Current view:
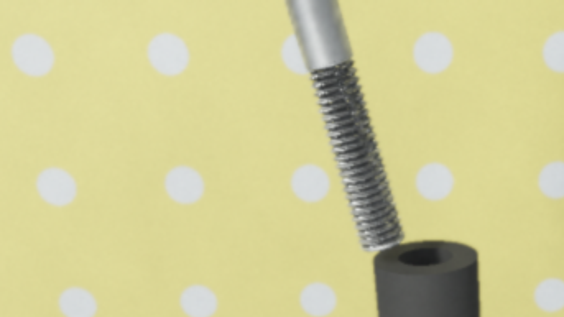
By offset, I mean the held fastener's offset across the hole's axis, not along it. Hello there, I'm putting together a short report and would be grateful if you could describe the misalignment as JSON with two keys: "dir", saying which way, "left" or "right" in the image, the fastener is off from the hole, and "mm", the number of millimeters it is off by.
{"dir": "left", "mm": 4}

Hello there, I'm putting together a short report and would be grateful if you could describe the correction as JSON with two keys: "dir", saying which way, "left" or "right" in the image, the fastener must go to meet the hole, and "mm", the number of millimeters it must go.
{"dir": "right", "mm": 4}

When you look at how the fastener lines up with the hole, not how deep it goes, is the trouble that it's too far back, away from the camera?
No

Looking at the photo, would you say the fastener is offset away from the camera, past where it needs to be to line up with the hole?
No

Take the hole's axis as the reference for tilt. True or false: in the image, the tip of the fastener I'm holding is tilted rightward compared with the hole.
True
